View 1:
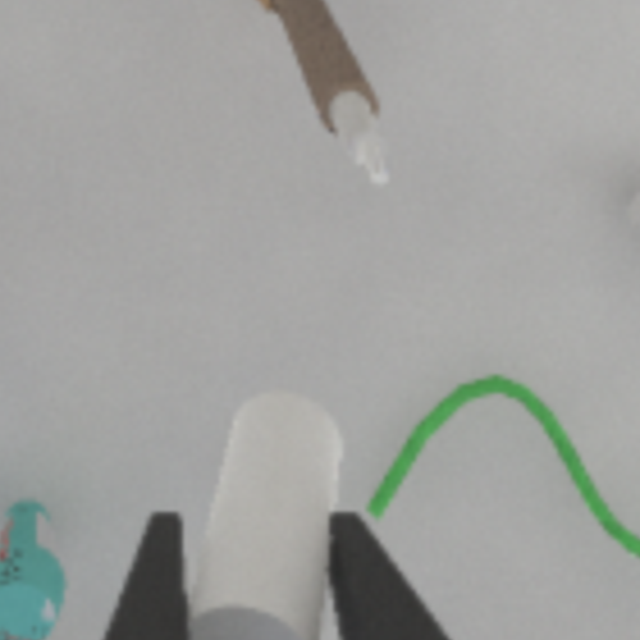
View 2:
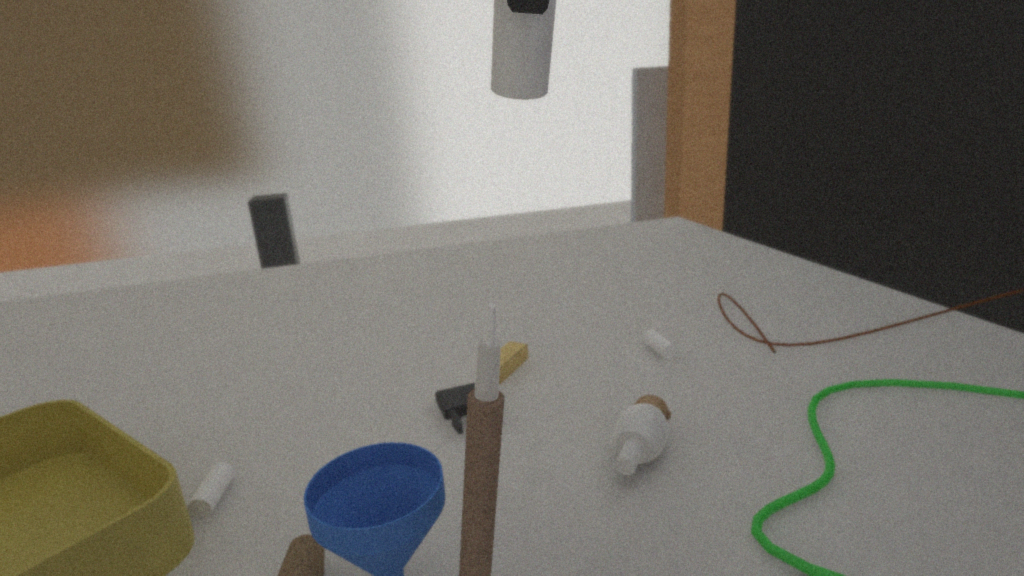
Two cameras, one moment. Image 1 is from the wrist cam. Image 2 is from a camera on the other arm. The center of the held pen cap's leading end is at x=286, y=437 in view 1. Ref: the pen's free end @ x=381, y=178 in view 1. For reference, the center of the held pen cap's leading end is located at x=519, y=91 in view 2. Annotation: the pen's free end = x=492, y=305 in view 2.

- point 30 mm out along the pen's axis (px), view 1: x=428, y=280
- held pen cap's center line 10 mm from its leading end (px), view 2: x=522, y=37
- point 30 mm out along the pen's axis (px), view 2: x=498, y=194
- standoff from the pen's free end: 55.3 mm
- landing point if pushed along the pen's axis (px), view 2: x=501, y=341
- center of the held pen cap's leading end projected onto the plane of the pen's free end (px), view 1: x=241, y=204
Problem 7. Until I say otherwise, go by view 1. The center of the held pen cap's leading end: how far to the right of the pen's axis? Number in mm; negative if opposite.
-21.1
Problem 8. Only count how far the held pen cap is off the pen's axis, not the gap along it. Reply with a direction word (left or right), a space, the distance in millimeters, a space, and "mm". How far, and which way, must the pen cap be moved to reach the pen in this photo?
right 21.1 mm
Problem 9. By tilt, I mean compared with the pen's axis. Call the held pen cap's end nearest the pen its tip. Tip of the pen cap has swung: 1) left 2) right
2
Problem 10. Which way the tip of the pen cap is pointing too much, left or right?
It points too much to the right.
